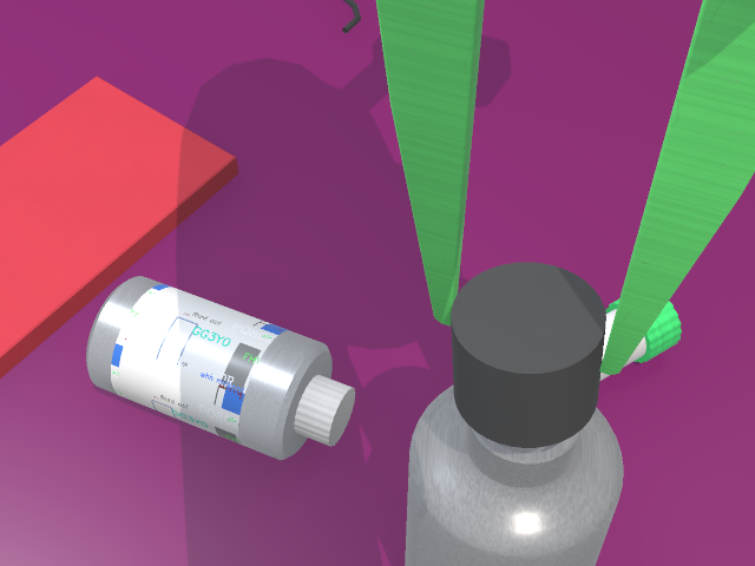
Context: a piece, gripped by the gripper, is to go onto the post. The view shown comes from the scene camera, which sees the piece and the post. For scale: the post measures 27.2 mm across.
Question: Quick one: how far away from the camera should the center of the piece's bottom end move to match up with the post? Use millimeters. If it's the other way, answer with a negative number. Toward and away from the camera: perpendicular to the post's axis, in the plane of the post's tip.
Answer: 0.8

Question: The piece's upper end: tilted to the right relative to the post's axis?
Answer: no

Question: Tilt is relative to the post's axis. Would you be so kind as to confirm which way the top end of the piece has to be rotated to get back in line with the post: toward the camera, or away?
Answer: Toward

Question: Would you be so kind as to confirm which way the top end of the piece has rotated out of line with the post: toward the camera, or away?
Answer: Away

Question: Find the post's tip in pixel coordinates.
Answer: x=525, y=411

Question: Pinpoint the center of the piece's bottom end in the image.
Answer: x=525, y=390

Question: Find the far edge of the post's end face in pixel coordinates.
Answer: x=533, y=367

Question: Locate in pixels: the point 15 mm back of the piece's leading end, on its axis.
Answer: x=526, y=346

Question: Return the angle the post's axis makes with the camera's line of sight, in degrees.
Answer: 32

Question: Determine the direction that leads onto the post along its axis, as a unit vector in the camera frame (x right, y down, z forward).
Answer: [0.00, 0.61, 0.79]

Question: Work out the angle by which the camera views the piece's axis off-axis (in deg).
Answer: 40

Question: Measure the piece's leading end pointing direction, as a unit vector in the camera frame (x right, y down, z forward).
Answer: [0.07, 0.71, 0.71]

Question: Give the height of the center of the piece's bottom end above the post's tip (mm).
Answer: 9.9

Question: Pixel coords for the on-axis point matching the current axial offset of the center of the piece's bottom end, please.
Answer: x=529, y=388

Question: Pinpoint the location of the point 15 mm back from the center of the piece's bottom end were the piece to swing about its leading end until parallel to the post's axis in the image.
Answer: x=532, y=353

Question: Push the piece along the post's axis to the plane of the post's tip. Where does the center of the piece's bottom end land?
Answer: x=521, y=413

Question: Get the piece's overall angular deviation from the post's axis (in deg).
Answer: 8
